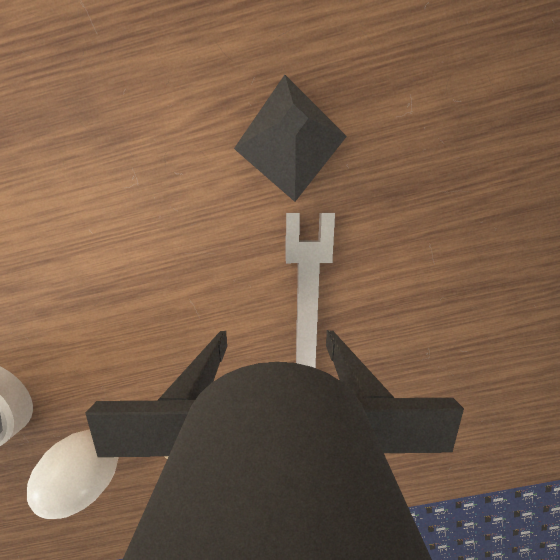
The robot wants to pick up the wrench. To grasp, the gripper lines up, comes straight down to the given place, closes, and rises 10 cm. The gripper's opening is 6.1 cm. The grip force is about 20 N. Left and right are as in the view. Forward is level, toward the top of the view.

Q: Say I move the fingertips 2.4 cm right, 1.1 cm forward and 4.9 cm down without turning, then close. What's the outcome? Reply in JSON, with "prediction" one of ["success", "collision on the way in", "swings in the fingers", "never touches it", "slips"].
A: {"prediction": "never touches it"}

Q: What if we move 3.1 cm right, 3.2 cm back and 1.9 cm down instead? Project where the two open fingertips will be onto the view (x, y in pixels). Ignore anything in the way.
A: (277, 363) and (360, 363)

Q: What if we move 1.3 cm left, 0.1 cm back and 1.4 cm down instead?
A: (211, 329) and (302, 329)

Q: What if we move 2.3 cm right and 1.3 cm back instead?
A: (264, 357) and (360, 356)

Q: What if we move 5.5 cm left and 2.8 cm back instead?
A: (143, 378) and (238, 377)

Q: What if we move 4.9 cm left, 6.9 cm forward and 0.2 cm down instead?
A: (127, 222) and (241, 222)

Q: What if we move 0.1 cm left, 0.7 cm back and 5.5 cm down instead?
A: (239, 313) and (311, 312)

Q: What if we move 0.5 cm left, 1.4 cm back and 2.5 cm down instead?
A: (228, 337) and (311, 336)
